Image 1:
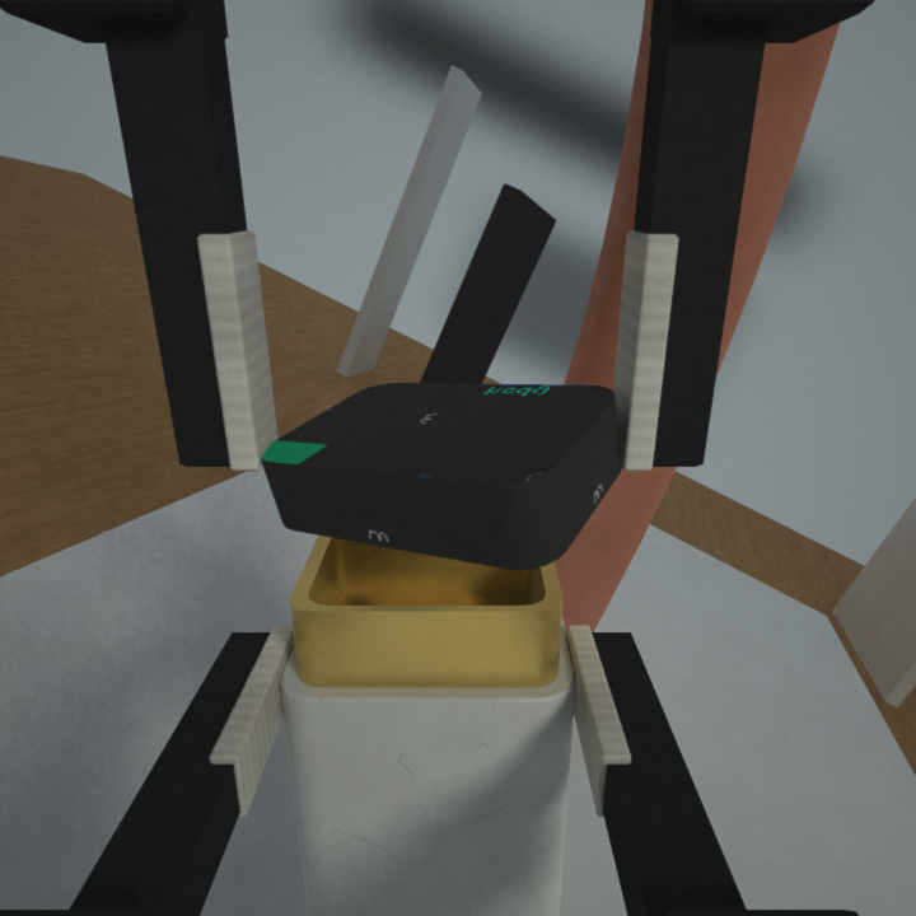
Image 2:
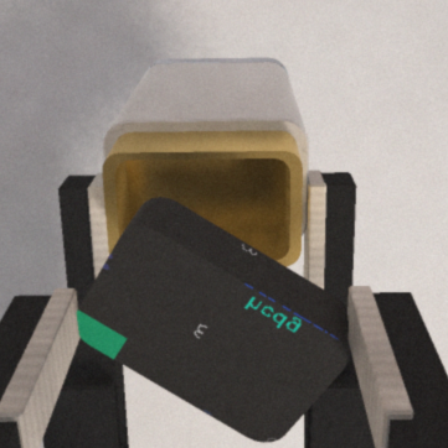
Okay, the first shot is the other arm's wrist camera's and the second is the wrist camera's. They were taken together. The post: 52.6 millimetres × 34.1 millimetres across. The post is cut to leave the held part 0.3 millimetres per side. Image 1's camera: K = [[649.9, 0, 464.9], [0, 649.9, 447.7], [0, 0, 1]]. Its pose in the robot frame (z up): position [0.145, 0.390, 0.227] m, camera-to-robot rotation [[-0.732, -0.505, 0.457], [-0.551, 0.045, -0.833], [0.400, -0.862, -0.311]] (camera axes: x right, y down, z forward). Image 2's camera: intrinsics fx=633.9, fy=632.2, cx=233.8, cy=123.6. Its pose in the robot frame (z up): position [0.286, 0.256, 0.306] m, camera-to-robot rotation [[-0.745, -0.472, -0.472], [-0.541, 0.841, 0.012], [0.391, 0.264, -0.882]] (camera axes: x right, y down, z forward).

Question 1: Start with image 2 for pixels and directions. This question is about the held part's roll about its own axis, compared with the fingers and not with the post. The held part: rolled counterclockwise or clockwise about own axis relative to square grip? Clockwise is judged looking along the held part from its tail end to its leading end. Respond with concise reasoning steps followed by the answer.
Across its leading end, its midline runs from [119, 243] to [317, 360]
Square in the fingers, that would run from [109, 290] to [335, 314]
So it's rolled about 30° clockwise
So: clockwise
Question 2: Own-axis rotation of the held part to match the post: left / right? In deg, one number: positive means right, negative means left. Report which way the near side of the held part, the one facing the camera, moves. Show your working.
Across its leading end, its midline runs from [119, 243] to [317, 360]
Matched to the post, that would run from [109, 291] to [335, 313]
So it's rolled about 31° right
So: -31
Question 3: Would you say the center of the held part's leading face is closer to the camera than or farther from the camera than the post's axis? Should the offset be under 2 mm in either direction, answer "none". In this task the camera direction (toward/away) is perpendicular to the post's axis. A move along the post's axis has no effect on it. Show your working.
Image 2: leading end at [218, 302], post at [203, 211]
Image 1: leading end at [448, 492], post at [430, 564]
Let g be the gap along the axis, d the offset away from image 2's camera, and s the offset to the right in image 2
s ≈ 5.9 mm
In image 2 it looks 20.9 mm out along the axis: 0.43 g + 0.9 d - 0.04 s = 20.9
In image 1 it looks 12.5 mm out along the axis: 0.86 g - 0.5 d - 0.08 s = 12.5
Solving: g = 22.5 mm, d = 12.7 mm
So: farther
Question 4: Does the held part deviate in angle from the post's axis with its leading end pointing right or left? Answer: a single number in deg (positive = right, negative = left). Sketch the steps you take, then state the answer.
Leading end at [218, 302]
10 mm back along its center line: [209, 329]
If it were straight, that would be at [217, 327]
The difference has a component of 7.7 px left
At about 4.45 px/mm, that's 7.7 / 4.45 = 1.7 mm
Its tail end leans asin(1.7 / 10) = 10° that way, so its leading end points right
So: 10
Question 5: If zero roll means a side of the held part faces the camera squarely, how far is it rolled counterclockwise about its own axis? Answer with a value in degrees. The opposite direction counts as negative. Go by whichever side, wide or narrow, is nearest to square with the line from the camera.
-13
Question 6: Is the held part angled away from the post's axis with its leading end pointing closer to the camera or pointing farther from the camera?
closer
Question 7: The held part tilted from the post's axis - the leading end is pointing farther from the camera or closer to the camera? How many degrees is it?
5 degrees closer
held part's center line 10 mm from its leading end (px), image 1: [437, 442]
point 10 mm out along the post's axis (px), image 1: [429, 521]
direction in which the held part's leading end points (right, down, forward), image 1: [0.18, 0.90, 0.40]
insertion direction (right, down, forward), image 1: [0.00, 0.94, 0.34]
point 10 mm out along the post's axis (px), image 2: [201, 228]
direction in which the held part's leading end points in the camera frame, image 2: [0.19, -0.36, 0.92]
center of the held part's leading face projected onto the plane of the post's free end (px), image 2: [221, 255]
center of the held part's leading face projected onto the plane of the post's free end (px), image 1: [449, 600]
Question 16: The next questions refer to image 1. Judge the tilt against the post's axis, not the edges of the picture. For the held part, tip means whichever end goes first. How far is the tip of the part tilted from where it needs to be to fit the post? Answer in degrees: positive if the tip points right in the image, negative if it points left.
+11°
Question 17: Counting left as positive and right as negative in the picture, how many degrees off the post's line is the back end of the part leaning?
11°
